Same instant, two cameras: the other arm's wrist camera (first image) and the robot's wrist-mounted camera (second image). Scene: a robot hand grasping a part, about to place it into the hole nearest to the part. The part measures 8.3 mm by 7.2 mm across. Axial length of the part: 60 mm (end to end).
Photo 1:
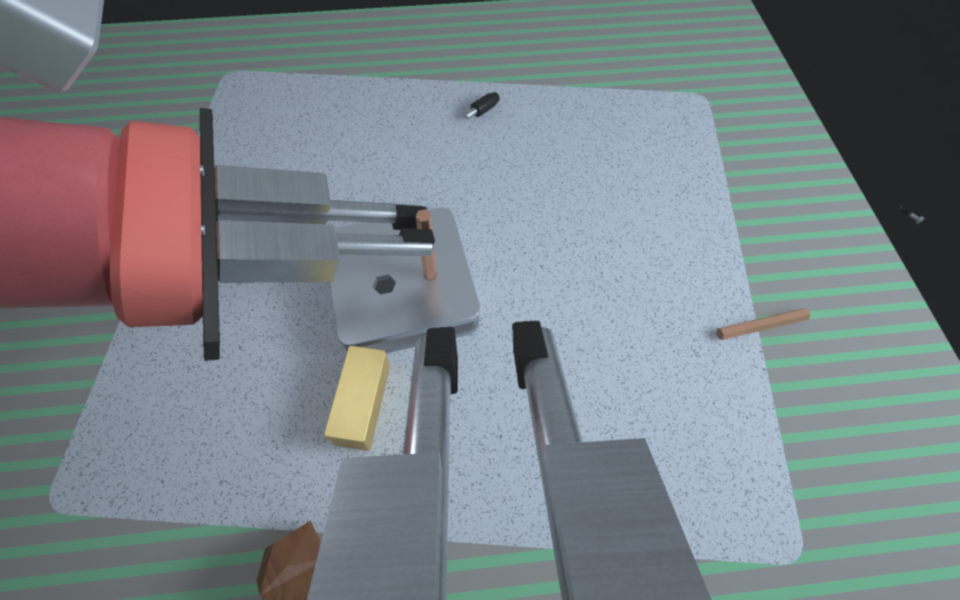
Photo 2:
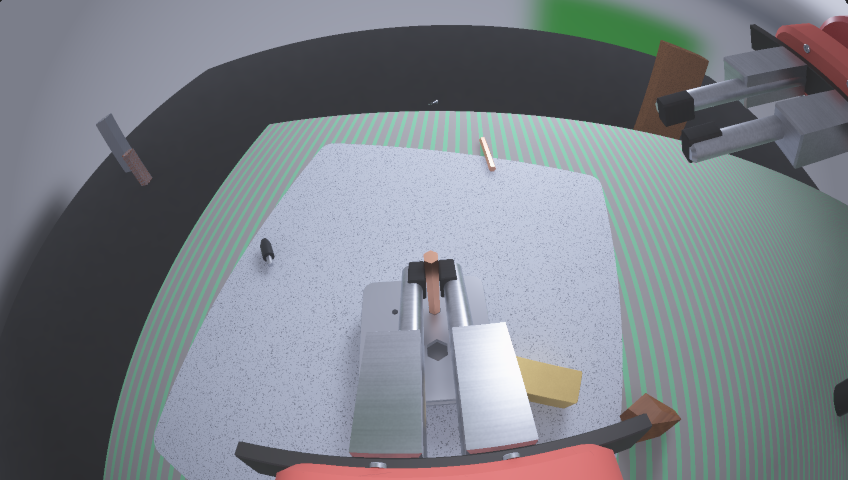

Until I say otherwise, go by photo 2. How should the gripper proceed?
It's lined up and straight, so push it straight in.
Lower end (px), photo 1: (430, 274)
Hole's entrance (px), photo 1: (430, 274)
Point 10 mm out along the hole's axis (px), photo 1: (429, 266)
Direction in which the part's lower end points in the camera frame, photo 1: [-0.01, 0.48, 0.88]
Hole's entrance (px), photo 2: (434, 309)
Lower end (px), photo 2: (434, 309)
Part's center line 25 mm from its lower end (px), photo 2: (433, 291)
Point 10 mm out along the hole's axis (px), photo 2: (434, 302)
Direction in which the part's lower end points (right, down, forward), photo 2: [0.06, 0.62, 0.79]
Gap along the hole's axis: 0.2 mm
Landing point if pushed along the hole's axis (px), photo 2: (434, 309)
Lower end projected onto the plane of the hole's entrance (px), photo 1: (430, 274)
